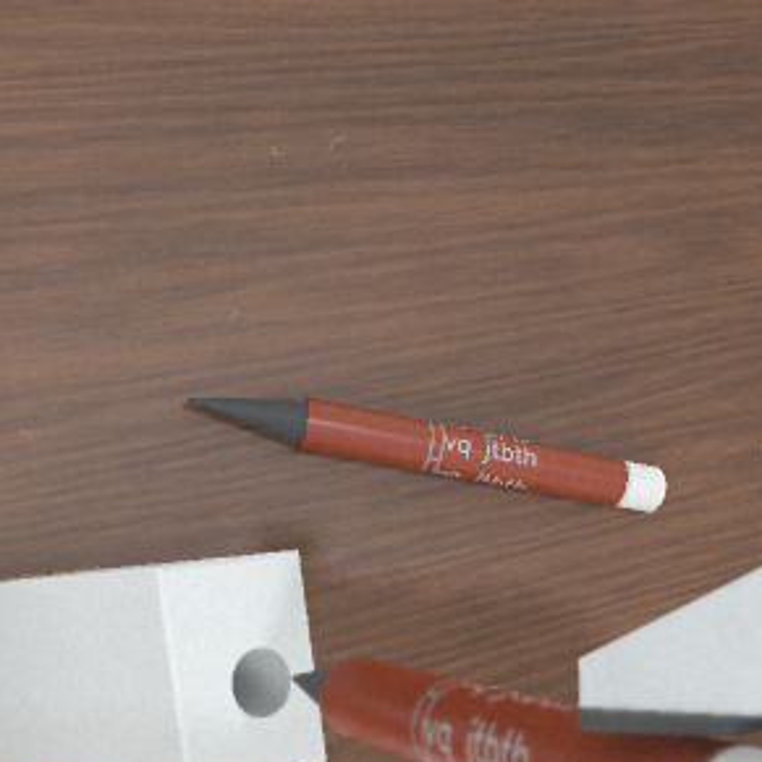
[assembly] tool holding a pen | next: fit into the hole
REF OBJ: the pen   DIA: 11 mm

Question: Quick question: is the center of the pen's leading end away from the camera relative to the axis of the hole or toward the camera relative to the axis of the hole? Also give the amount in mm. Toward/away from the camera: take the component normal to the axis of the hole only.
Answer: Toward, 4.6 mm
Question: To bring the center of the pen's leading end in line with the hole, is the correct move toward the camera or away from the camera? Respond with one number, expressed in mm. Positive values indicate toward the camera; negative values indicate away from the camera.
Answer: -4.6
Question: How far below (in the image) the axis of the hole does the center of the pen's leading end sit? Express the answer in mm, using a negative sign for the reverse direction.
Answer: -0.8
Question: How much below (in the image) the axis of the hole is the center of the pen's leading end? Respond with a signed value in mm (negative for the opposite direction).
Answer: -0.8
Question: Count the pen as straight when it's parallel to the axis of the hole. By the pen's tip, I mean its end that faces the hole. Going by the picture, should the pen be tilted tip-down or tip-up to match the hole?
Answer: tip-down
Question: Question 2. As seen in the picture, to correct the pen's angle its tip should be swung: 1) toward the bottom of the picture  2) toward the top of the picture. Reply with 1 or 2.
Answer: 1
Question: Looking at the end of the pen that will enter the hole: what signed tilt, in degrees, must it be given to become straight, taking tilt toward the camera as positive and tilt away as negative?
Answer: 16°
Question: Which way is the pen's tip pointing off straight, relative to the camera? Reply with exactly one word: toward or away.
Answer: away
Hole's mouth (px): (261,682)
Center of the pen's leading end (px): (295,677)
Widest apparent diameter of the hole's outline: 71 px
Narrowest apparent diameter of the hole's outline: 59 px
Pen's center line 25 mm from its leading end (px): (364,698)
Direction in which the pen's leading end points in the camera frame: [-0.58, -0.06, 0.81]
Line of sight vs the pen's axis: 22°
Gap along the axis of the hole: 14.8 mm
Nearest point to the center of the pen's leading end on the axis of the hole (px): (319,683)
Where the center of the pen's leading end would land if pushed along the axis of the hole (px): (237,677)
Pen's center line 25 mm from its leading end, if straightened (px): (407,678)
